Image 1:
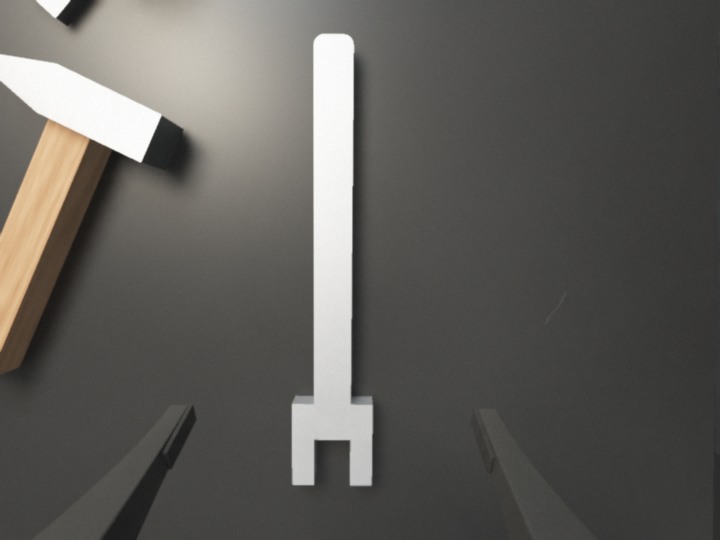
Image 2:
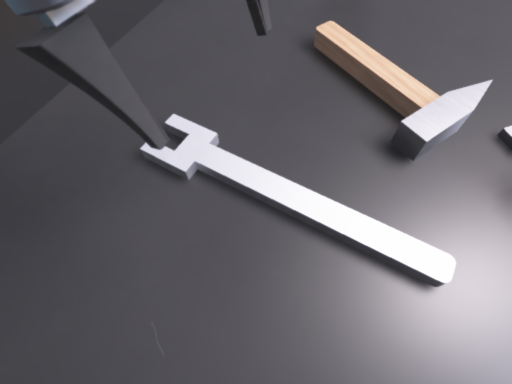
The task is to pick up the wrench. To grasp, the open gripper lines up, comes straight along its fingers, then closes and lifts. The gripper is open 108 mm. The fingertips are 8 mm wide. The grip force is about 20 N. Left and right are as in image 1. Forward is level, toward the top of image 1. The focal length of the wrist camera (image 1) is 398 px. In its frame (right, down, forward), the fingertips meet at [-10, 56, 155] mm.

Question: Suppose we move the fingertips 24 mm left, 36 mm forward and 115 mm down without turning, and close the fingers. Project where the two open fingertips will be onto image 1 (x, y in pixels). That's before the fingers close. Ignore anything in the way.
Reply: [229, 285] and [390, 287]

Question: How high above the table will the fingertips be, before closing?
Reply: 7 mm

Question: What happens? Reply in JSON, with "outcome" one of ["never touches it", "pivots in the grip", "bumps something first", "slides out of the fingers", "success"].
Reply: {"outcome": "success"}
